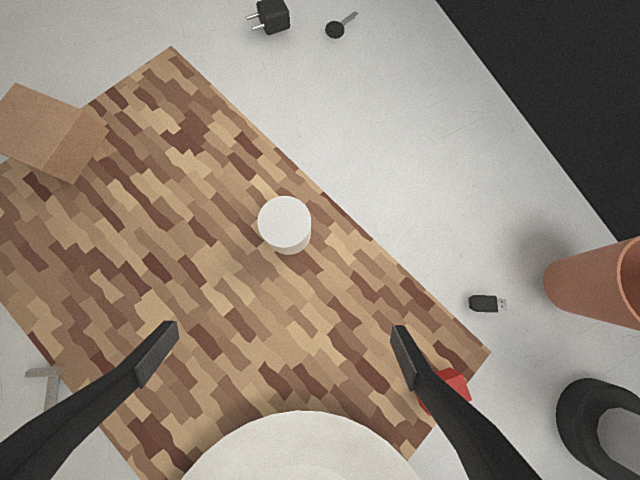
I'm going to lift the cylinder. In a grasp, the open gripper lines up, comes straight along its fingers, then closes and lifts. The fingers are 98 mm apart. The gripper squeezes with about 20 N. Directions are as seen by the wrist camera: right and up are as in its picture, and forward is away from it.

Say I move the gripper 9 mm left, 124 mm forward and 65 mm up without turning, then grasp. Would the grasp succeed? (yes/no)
yes

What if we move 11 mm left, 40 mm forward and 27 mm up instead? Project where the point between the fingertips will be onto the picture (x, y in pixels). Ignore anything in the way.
(277, 264)

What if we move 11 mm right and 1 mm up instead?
(311, 329)

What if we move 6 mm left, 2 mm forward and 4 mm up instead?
(273, 322)

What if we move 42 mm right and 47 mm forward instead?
(359, 304)
